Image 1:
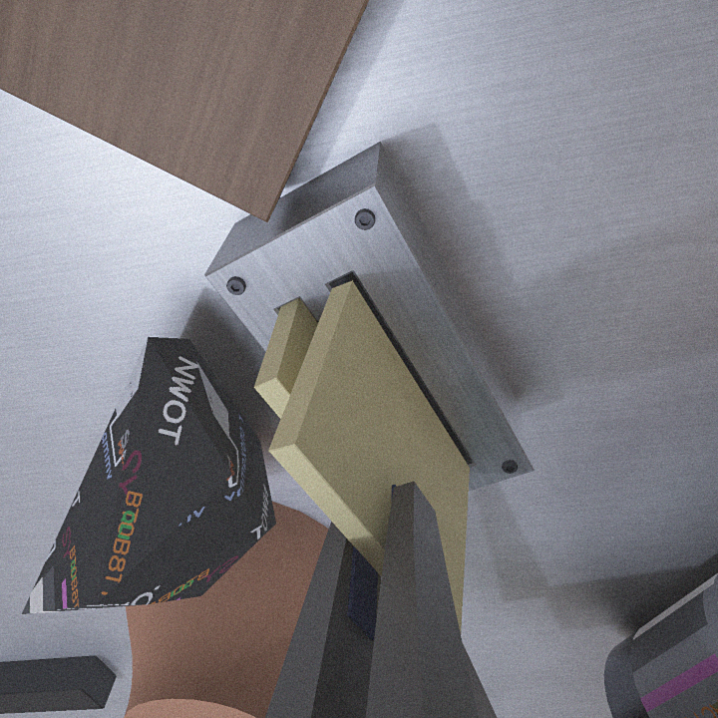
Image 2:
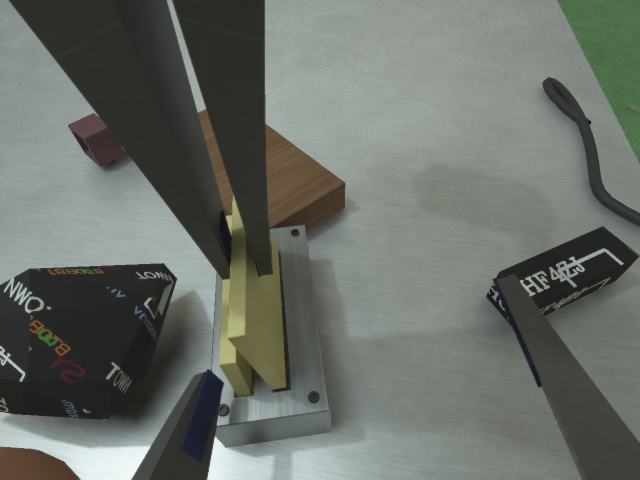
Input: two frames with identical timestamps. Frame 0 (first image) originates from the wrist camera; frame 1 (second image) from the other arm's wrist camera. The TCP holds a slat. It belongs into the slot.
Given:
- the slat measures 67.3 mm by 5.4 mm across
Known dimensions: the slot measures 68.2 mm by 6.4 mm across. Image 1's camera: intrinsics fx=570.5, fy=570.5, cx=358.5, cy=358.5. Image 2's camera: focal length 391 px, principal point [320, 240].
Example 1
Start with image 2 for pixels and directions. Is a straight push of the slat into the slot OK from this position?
Not yet. Swing the slat's tail end 9 degrees right, pivoting on its leading end. Then push it straight in.

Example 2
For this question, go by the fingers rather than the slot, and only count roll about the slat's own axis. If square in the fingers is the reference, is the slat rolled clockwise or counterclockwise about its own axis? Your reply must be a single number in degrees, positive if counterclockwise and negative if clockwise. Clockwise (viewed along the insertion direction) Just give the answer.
0
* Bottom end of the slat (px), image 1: [408, 387]
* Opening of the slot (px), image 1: [408, 384]
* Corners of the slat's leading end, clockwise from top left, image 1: [332, 288], [352, 280], [469, 467], [451, 470]
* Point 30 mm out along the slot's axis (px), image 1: [409, 473]
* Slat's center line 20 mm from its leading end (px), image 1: [397, 447]
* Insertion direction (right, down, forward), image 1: [0.06, -0.59, 0.80]
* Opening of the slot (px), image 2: [276, 311]
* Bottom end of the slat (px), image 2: [275, 310]
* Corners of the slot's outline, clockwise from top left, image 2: [266, 252], [279, 250], [289, 388], [273, 391]
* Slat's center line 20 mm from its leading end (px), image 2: [262, 287]
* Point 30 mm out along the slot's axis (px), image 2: [267, 272]
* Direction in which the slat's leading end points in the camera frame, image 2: [0.18, 0.61, 0.78]
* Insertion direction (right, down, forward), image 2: [0.03, 0.64, 0.77]
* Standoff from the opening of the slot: 1 mm
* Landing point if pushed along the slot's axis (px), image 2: [276, 312]
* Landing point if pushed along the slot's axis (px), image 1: [408, 384]

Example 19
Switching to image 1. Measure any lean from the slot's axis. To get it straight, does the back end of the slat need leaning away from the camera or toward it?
Toward the camera

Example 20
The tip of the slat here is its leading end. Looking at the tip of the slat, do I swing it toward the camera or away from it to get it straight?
Away
